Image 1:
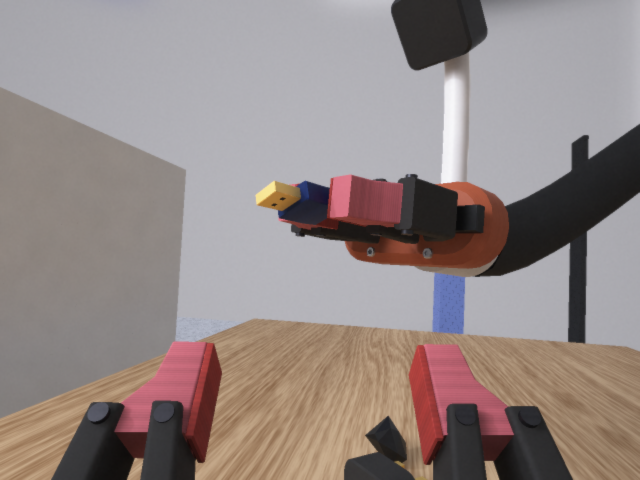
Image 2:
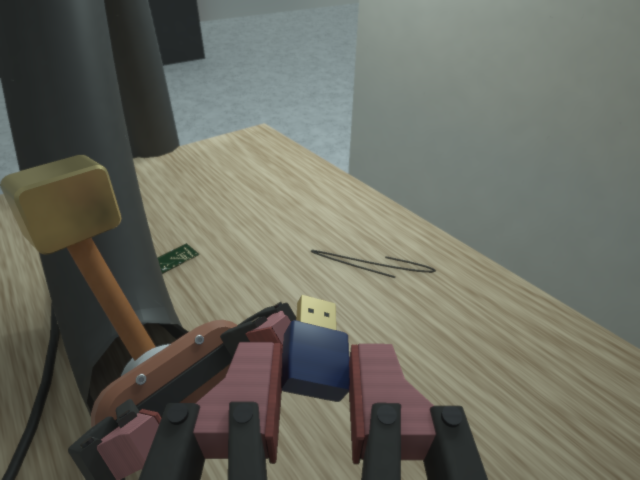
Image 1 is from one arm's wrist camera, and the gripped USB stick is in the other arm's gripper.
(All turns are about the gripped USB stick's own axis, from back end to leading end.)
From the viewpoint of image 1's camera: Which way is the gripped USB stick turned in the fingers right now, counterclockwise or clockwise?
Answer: Counterclockwise
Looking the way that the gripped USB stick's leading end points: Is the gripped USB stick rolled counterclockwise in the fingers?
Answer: No
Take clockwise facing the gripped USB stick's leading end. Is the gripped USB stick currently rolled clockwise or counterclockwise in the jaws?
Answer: Counterclockwise
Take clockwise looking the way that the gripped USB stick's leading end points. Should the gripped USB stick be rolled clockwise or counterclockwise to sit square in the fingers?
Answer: Counterclockwise
